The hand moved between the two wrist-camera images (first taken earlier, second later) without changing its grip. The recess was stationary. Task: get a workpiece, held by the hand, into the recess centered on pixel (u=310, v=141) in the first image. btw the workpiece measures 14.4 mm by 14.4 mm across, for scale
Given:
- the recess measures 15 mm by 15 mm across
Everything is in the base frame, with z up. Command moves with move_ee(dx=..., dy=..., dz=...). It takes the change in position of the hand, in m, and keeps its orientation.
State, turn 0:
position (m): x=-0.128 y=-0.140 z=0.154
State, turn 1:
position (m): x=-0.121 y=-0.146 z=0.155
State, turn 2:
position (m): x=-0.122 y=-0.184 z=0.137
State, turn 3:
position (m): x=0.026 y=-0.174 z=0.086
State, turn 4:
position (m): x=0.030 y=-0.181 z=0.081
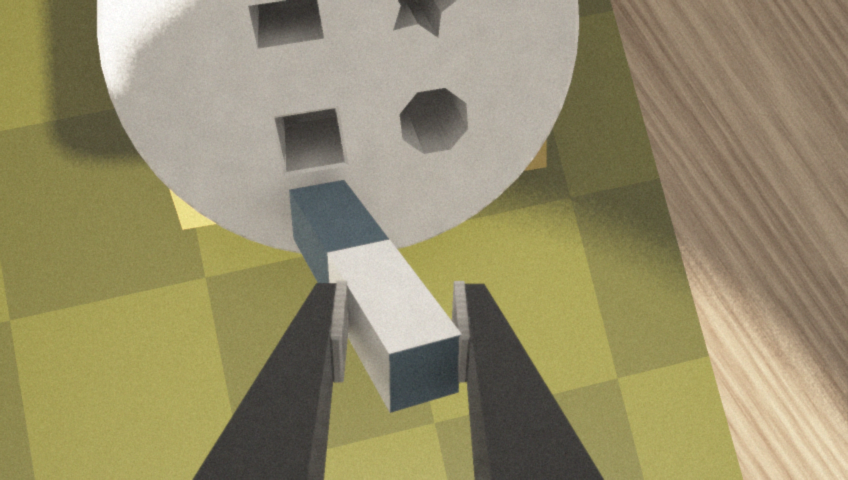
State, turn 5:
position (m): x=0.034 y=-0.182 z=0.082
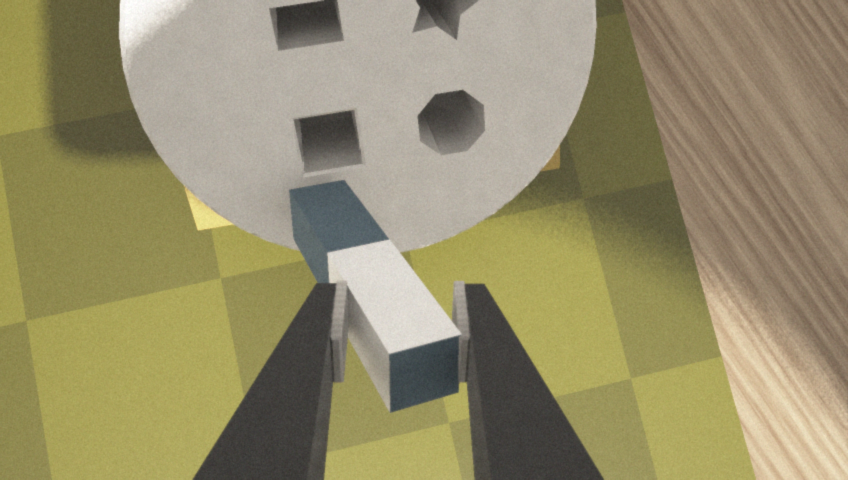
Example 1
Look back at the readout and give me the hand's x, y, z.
x=0.034 y=-0.182 z=0.082
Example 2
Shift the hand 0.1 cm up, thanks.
move_ee(dx=0.000, dy=0.000, dz=0.001)
